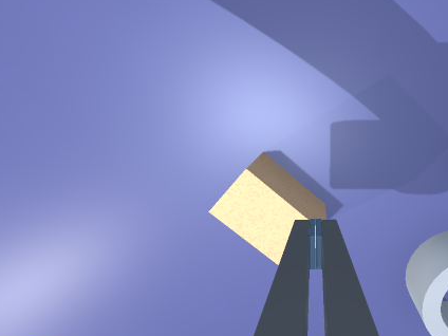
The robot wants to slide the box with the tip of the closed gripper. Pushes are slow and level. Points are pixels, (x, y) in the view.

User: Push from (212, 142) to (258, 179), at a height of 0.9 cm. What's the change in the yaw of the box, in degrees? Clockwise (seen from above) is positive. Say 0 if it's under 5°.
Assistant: 0

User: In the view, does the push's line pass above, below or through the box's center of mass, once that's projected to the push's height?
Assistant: Through it

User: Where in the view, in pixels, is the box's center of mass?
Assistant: (275, 207)
